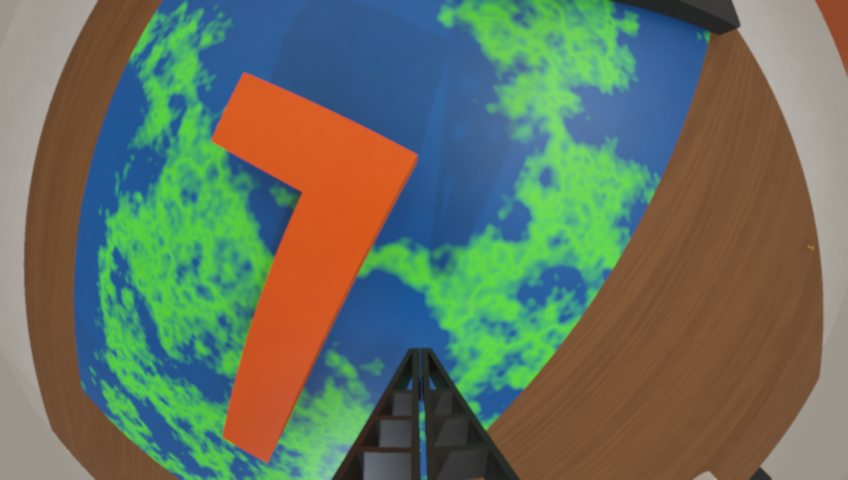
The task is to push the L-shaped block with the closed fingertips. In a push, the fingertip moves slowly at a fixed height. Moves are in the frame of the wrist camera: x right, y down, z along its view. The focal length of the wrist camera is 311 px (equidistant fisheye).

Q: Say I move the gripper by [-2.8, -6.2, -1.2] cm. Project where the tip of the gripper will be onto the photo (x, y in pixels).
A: [337, 196]

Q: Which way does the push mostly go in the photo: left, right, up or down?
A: up

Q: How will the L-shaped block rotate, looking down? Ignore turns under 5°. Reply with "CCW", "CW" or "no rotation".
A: CCW

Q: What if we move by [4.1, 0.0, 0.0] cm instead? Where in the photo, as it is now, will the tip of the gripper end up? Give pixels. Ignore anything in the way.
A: [521, 355]
